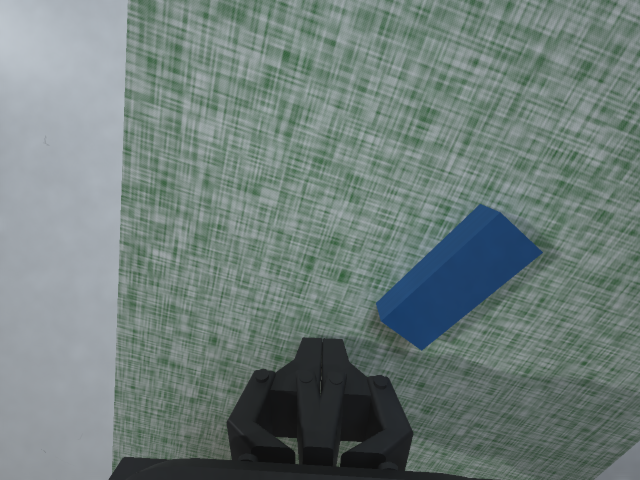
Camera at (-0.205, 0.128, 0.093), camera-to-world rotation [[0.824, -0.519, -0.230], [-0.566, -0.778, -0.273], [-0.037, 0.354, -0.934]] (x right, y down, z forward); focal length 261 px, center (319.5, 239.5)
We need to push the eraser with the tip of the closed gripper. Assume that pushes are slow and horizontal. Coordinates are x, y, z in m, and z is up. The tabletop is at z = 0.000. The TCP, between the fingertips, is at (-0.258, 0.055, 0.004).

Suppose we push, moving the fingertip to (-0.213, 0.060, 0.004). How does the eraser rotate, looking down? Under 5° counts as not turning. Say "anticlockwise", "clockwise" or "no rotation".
no rotation
